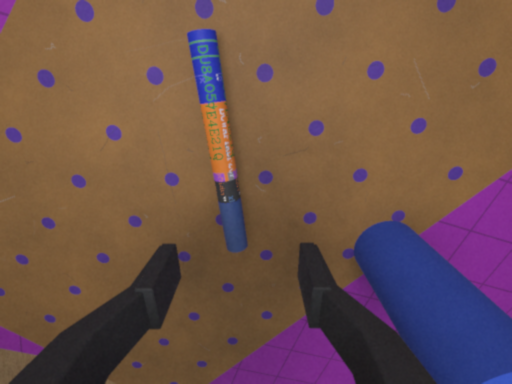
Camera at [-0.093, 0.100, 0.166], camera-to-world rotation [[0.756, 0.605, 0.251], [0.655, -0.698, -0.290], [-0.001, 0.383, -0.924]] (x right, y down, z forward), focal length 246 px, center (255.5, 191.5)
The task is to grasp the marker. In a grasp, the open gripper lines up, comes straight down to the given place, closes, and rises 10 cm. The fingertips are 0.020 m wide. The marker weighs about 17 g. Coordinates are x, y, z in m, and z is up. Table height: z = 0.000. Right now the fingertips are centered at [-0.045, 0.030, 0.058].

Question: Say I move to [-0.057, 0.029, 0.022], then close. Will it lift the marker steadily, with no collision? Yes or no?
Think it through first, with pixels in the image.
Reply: Open fingertips: [178, 216] and [275, 216]
Their height above the table: 0.022 m
Way in: clear.
Between the pads: nothing. They close 0.006 m short of it.
Answer: No

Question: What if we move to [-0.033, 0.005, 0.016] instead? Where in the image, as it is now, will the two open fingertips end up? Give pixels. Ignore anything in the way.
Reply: [190, 253] and [277, 253]

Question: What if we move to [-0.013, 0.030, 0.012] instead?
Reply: [232, 244] and [318, 243]

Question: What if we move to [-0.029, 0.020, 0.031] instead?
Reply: [202, 256] and [297, 255]

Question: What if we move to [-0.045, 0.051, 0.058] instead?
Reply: [202, 235] and [327, 234]
